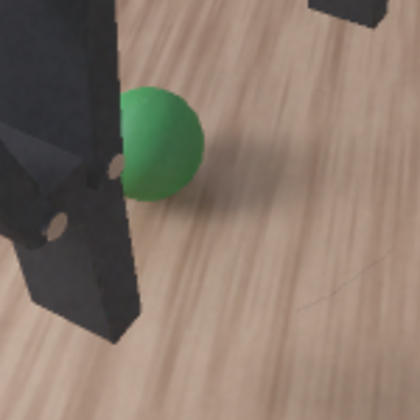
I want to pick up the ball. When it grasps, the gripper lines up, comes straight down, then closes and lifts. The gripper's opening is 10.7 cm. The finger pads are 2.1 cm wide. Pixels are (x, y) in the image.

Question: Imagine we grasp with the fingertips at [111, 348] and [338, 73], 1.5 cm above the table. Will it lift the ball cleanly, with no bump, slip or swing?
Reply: No.
